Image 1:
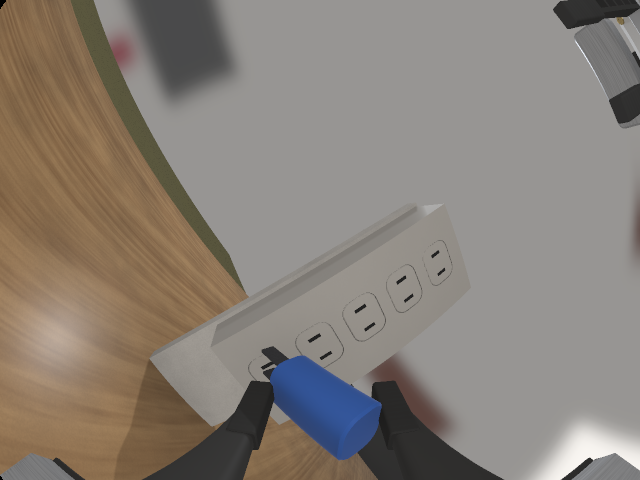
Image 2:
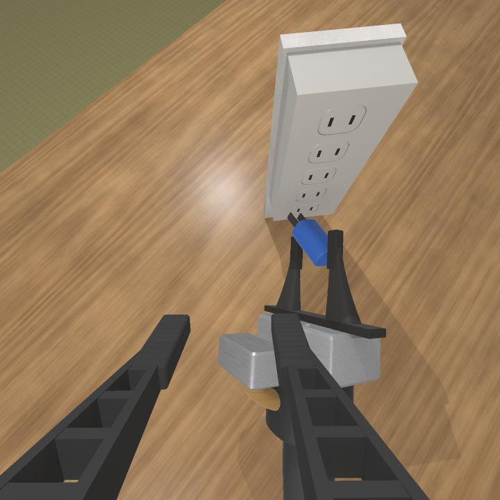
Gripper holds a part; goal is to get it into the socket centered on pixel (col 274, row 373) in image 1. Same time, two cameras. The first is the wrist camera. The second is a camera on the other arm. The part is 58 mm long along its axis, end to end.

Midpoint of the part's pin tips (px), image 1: [267, 359]
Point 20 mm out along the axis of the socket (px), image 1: [279, 397]
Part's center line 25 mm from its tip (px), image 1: [300, 388]
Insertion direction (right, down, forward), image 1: [-0.28, -0.05, 0.96]
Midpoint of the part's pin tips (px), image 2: [293, 215]
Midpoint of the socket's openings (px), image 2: [304, 209]
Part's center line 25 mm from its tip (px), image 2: [307, 232]
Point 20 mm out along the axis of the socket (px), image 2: [308, 228]
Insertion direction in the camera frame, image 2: [-0.13, -0.94, 0.32]
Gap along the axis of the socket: 6.3 mm
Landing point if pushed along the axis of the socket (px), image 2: [292, 209]
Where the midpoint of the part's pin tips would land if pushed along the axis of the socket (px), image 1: [266, 353]

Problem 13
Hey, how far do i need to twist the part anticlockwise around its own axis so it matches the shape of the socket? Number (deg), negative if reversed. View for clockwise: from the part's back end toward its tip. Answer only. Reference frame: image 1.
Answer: 29

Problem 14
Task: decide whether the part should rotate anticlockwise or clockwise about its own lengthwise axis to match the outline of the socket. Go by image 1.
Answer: Anticlockwise

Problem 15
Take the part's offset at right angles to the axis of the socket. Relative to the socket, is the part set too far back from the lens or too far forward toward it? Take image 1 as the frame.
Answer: Too far forward toward the lens, 12.8 mm.

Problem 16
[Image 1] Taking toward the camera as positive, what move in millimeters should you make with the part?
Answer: -12.8 mm

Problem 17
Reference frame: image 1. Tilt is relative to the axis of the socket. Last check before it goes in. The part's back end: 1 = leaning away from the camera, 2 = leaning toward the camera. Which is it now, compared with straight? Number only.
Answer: 1

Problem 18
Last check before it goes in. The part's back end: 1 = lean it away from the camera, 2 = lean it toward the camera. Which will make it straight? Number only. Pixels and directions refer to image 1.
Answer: 2

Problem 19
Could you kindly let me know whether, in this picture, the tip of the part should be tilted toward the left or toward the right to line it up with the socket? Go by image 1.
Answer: The tip should be tilted toward the right.
